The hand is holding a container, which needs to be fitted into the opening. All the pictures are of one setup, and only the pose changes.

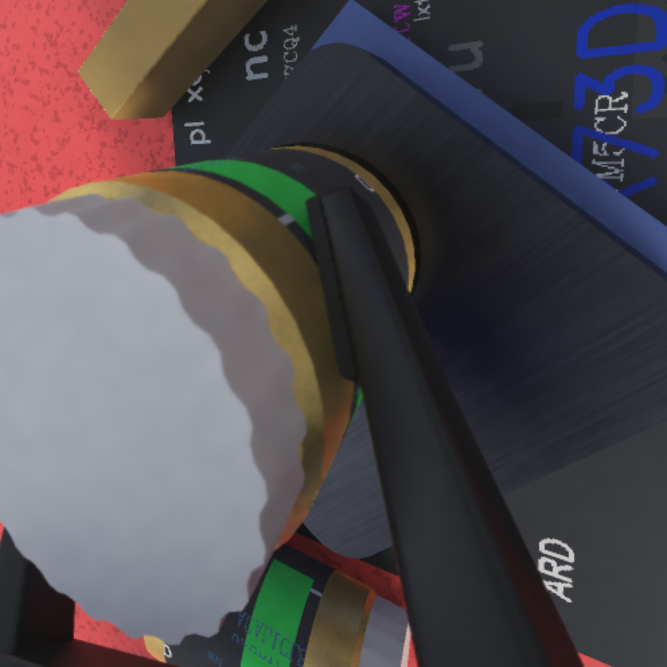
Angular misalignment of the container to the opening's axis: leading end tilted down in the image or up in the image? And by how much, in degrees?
0 deg
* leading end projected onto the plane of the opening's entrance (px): [303, 247]

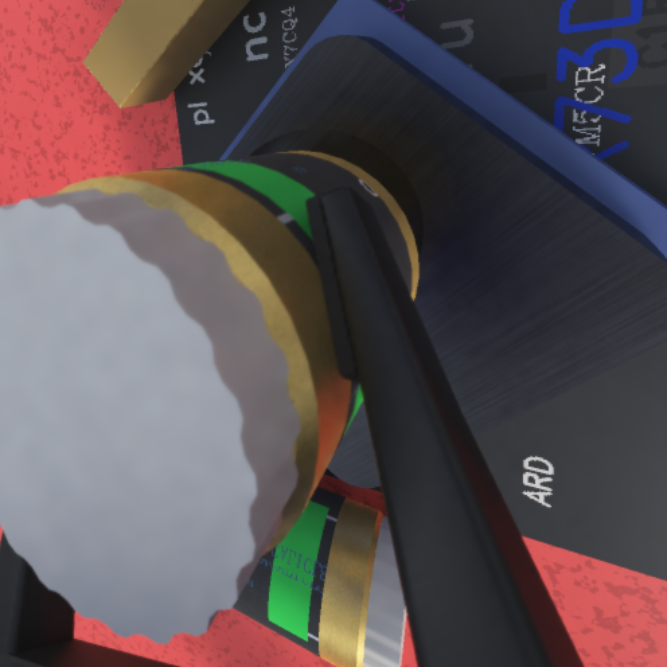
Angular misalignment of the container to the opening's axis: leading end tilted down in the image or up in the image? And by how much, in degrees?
down, 7 deg
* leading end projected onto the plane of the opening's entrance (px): [320, 232]

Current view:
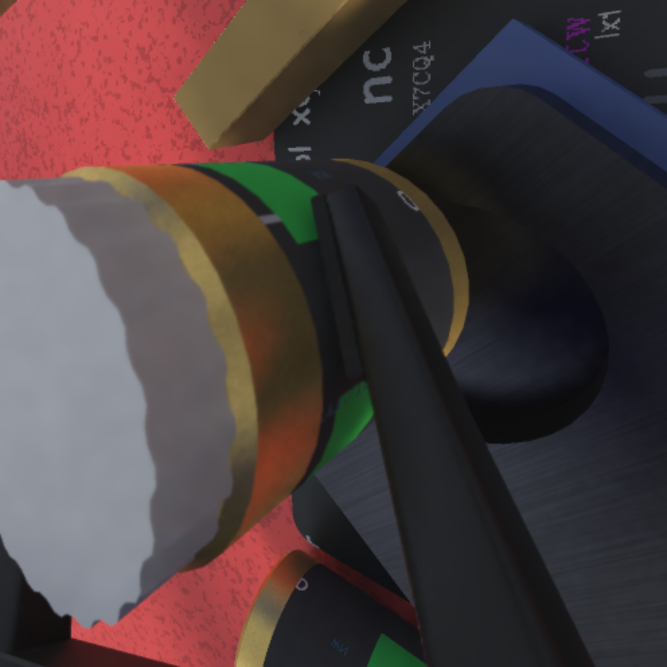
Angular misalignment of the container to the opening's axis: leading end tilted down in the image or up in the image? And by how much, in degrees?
down, 6 deg
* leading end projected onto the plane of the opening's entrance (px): [352, 264]

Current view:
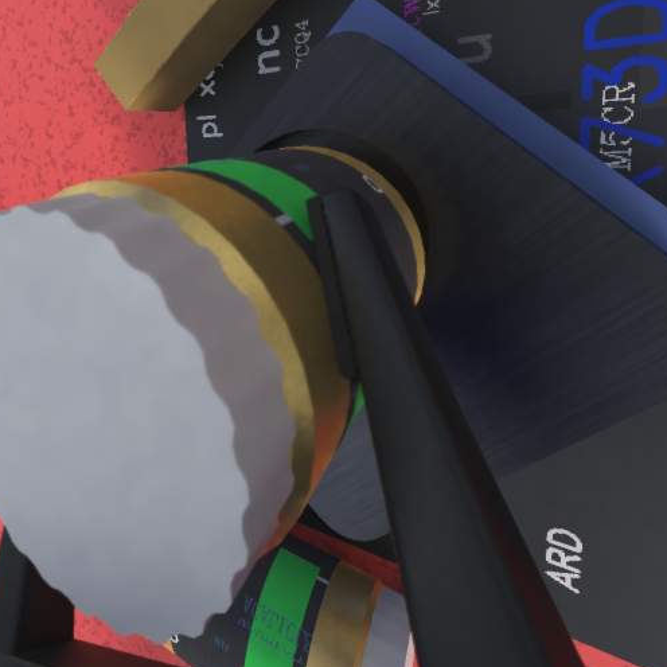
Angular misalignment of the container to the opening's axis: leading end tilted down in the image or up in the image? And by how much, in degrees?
up, 1 deg
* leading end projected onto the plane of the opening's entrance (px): [317, 244]
